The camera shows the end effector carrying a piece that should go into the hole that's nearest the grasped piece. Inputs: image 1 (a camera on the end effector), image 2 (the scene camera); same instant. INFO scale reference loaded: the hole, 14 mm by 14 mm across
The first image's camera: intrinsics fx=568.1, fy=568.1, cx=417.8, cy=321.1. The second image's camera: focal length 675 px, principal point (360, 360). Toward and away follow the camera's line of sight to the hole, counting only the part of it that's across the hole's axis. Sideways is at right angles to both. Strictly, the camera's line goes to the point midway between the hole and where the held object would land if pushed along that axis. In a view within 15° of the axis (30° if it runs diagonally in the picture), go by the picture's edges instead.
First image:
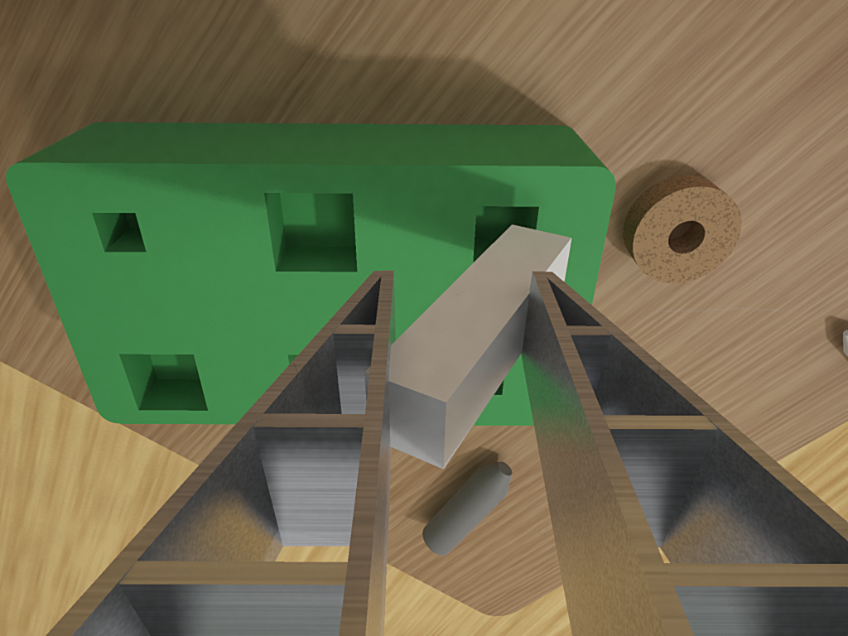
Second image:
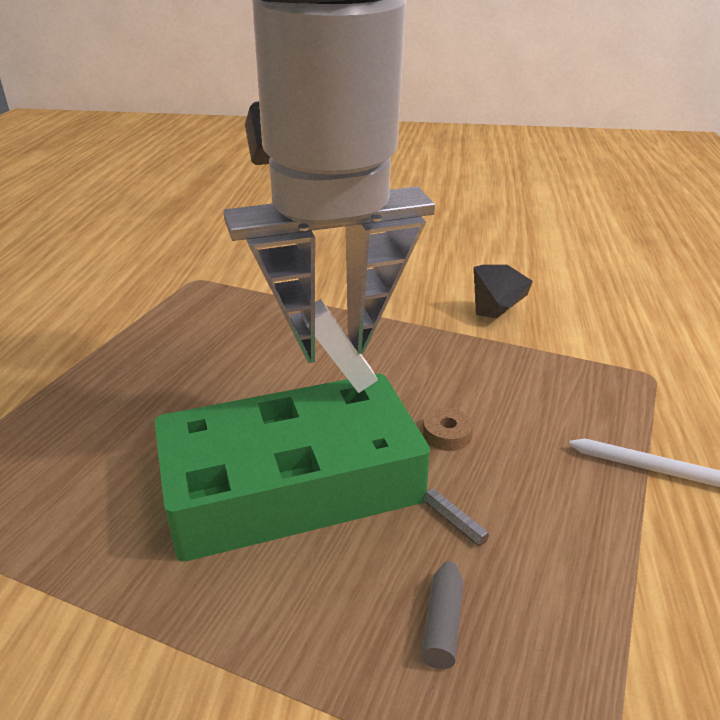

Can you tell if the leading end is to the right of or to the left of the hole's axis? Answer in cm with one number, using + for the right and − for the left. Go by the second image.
0.59
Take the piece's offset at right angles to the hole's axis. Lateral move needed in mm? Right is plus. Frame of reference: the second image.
-5.9 mm
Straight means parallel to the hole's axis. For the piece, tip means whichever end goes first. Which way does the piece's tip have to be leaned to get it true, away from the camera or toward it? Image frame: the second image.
Toward
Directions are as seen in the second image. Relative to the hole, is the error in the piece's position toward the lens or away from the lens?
Away from the lens
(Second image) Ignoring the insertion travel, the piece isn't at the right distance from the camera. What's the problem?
It's too far from the camera.
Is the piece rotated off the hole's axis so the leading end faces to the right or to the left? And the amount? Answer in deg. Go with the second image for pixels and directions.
Right, 27 deg
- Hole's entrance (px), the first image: (505, 235)
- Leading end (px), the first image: (537, 258)
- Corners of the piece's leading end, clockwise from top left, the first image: (511, 224), (571, 237), (562, 292), (506, 277)
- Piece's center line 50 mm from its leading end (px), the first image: (428, 392)
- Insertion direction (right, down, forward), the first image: [0.00, -0.54, 0.84]
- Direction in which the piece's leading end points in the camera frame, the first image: [0.49, -0.49, 0.72]
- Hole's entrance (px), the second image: (354, 394)
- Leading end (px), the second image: (364, 379)
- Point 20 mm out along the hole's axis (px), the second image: (354, 366)
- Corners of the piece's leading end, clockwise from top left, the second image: (351, 379), (370, 366), (378, 380), (358, 393)
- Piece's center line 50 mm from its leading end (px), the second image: (320, 321)
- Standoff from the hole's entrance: 1.00 cm
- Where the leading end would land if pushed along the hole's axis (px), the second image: (364, 394)
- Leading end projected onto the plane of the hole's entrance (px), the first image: (529, 239)
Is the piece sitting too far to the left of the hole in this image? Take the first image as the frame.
No
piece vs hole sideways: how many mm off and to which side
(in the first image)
5.0 mm, right
